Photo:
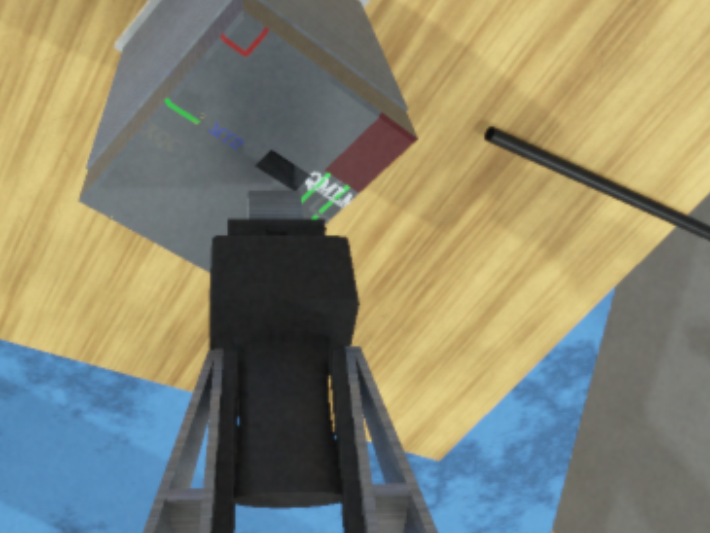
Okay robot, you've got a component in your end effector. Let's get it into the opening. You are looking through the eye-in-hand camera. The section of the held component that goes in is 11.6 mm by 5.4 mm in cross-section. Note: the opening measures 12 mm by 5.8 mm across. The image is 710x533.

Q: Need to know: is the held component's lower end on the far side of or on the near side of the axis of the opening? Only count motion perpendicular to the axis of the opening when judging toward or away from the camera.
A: Far side
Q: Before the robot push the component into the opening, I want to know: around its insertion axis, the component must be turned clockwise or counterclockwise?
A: Clockwise
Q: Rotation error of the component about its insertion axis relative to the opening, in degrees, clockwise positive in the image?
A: -37
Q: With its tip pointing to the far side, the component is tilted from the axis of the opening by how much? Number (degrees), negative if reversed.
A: -6
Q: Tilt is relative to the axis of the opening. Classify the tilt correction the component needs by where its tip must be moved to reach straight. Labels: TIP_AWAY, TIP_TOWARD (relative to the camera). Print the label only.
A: TIP_AWAY
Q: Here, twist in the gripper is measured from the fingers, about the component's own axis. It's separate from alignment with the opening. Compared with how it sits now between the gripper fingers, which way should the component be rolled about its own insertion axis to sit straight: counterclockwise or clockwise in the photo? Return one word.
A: counterclockwise
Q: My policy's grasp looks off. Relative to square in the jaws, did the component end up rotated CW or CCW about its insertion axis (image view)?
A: CW
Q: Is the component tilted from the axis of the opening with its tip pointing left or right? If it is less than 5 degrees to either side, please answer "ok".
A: ok
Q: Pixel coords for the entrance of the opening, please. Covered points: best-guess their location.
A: [283, 171]
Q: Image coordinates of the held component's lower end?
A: [273, 199]
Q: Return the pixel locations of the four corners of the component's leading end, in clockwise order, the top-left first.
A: [249, 190], [299, 191], [297, 207], [248, 207]
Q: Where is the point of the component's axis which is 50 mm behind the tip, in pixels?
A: [285, 421]
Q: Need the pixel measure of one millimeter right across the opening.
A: 4.4
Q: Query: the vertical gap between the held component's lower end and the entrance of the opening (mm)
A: 5 mm
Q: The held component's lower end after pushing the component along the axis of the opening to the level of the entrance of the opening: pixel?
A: [272, 183]
